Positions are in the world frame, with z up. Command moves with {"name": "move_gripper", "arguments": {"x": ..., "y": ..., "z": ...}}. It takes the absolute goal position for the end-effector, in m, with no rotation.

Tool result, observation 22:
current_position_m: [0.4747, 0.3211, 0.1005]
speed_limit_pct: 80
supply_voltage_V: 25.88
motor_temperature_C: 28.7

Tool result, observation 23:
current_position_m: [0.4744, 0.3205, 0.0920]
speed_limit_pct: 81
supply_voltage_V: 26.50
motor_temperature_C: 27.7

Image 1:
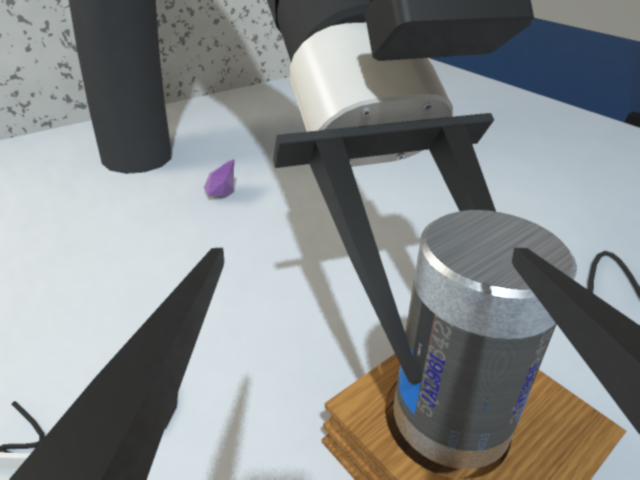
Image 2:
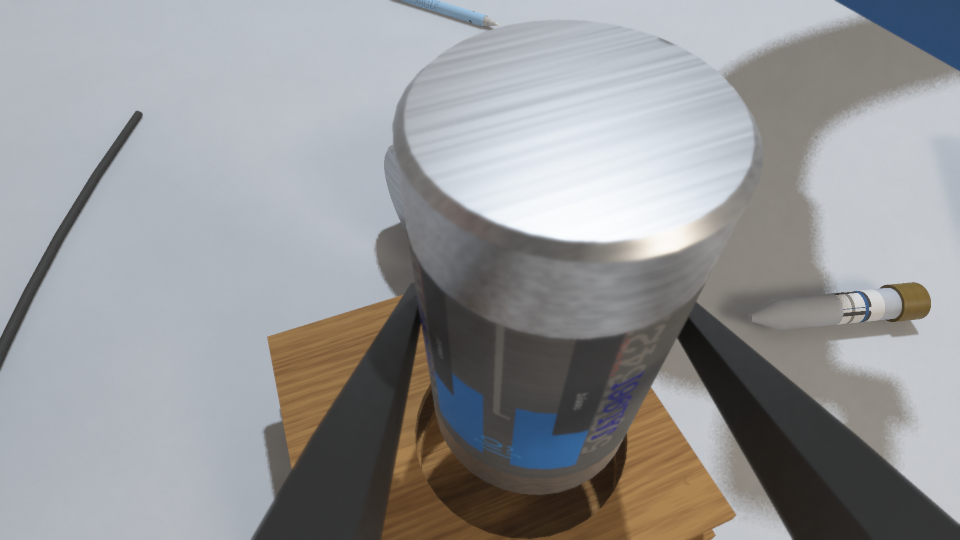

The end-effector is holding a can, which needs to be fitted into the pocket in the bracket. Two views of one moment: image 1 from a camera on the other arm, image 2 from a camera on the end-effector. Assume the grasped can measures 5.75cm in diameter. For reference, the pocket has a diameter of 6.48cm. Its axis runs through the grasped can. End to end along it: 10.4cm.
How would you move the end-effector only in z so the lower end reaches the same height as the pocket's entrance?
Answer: {"name": "move_gripper", "arguments": {"x": 0.4744, "y": 0.3205, "z": 0.0832}}
